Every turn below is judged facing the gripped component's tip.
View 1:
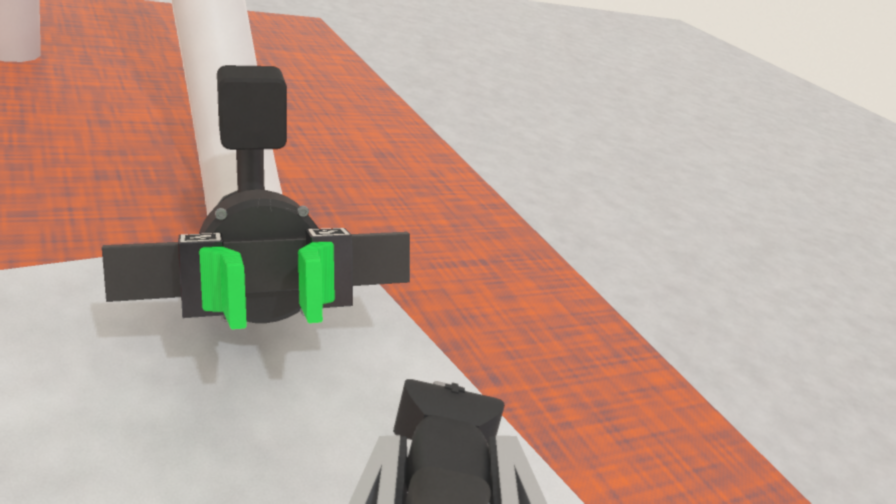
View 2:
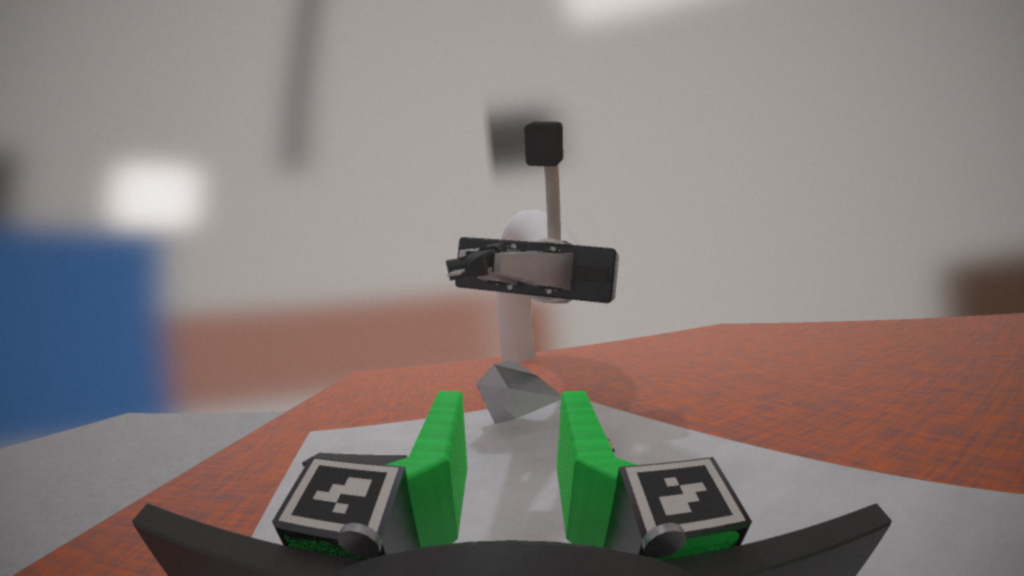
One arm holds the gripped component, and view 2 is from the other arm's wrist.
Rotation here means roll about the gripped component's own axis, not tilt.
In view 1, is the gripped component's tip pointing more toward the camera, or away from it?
Away

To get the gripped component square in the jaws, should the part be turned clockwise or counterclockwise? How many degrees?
13 deg clockwise
